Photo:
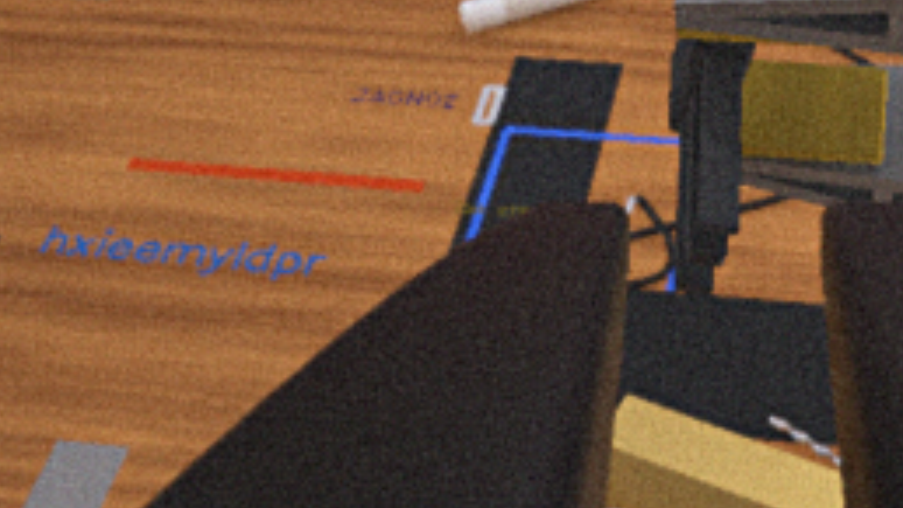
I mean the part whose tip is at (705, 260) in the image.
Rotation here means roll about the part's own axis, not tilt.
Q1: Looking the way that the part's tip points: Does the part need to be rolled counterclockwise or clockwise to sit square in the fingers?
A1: Clockwise
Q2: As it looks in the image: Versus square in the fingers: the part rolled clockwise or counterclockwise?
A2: Clockwise
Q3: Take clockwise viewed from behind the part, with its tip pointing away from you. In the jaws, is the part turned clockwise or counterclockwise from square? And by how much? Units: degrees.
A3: Counterclockwise, 15°
